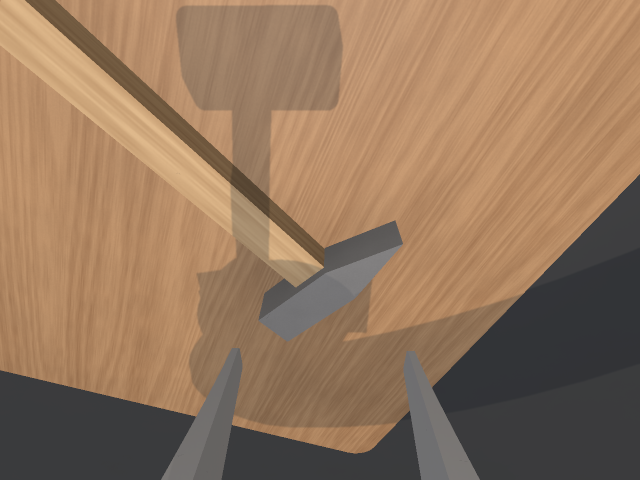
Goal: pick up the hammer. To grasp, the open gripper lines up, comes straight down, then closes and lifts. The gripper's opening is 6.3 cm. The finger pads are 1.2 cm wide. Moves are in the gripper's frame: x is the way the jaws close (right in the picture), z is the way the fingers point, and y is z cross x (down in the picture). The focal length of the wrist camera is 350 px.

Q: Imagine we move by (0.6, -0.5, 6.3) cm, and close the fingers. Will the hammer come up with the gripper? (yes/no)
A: no
